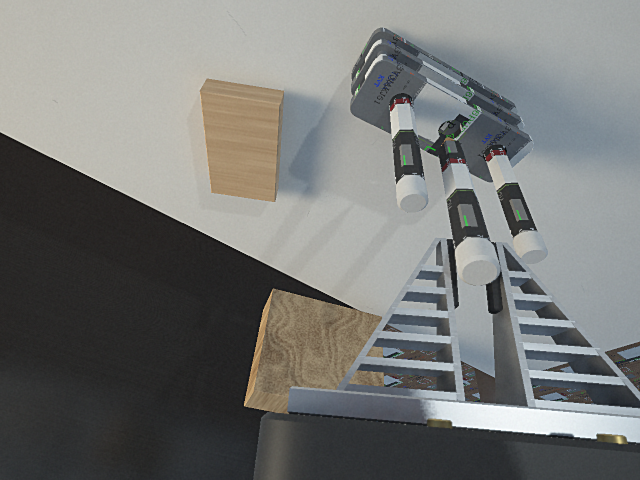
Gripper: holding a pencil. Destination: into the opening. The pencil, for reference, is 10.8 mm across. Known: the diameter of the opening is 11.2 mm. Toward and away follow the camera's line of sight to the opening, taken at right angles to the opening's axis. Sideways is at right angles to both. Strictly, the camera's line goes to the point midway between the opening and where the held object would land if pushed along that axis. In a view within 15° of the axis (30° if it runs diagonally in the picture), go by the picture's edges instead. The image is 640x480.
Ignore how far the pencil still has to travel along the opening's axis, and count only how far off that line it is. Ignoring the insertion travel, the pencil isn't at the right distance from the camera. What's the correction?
Move it farther from the camera.
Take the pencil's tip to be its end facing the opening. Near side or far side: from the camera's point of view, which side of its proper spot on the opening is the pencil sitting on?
Near side
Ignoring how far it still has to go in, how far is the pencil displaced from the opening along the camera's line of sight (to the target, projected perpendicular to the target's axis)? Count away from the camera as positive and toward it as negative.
-1.2 mm
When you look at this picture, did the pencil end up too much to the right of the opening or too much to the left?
left
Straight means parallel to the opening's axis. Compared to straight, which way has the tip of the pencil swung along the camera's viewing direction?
Away from the camera
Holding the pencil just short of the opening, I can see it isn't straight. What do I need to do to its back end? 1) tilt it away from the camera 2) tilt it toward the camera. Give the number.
1
